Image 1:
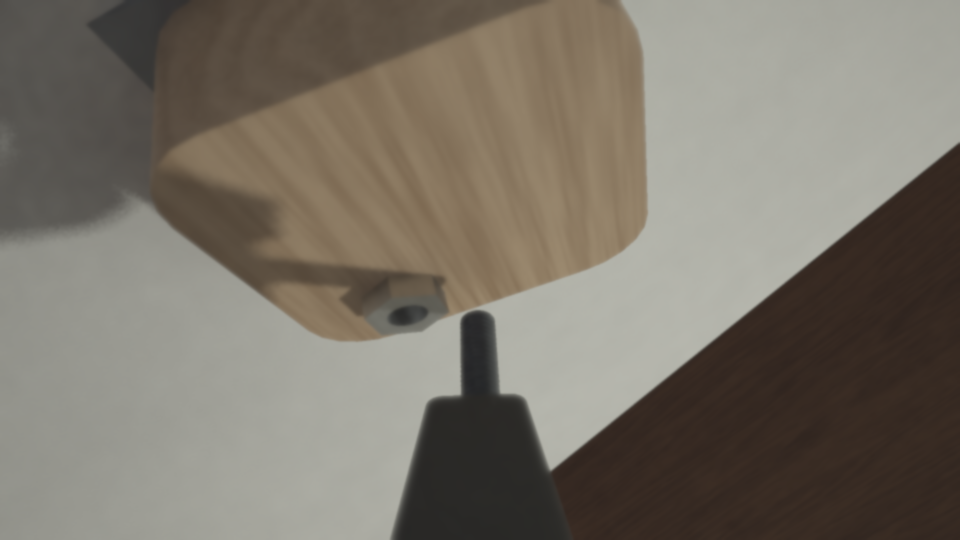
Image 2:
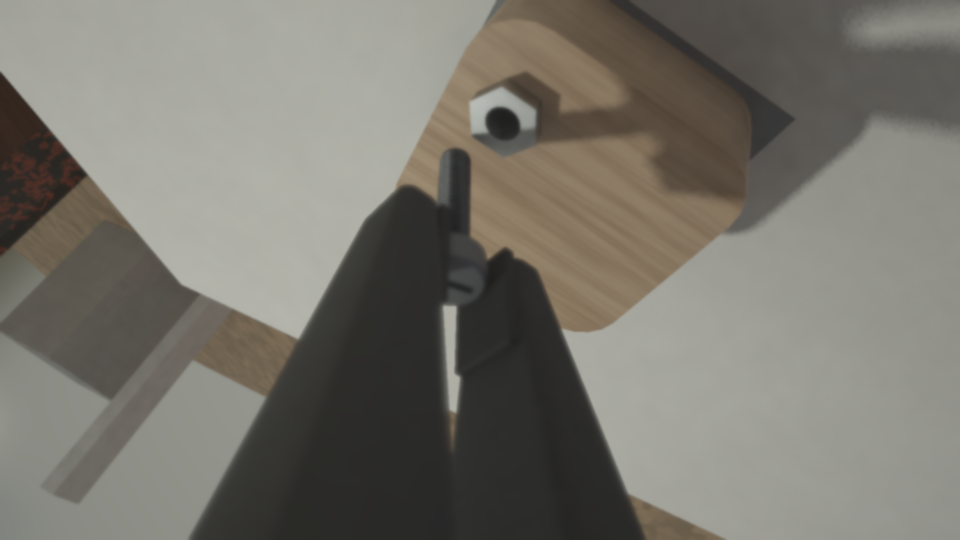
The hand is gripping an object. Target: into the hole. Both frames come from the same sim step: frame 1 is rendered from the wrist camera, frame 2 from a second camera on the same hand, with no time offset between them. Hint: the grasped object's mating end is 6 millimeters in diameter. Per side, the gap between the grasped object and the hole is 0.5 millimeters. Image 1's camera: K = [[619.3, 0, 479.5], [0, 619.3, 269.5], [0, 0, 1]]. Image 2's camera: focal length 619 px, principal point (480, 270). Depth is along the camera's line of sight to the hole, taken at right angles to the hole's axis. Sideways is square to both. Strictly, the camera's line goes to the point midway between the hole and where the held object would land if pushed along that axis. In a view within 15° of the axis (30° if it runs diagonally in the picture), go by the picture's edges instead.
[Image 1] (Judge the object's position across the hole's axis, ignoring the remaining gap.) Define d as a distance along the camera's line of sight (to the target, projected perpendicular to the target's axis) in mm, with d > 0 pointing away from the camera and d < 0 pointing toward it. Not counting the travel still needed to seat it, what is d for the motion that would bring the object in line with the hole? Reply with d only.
-1.6
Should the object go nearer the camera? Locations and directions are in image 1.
Yes
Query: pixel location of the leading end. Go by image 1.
(477, 321)
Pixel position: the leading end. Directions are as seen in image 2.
(455, 159)
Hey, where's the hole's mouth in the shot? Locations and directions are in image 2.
(502, 123)
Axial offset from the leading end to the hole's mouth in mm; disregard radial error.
3.2 mm
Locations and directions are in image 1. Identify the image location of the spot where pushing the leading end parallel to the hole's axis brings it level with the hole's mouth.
(473, 304)
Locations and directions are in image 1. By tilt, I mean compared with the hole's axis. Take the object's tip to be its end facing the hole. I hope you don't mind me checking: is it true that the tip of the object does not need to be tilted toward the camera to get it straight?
No
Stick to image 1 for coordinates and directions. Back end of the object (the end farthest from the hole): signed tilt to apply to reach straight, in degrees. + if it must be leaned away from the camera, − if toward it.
17°
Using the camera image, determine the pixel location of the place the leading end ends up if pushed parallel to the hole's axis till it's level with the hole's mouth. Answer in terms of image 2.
(461, 151)
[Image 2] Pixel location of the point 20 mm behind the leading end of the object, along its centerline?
(452, 230)
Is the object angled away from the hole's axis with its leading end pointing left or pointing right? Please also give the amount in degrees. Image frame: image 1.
10° right
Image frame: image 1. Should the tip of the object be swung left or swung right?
It should be swung left.
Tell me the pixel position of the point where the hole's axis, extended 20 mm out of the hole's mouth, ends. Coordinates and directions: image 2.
(463, 183)
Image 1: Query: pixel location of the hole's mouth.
(407, 315)
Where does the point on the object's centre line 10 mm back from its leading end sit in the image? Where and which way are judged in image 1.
(479, 369)
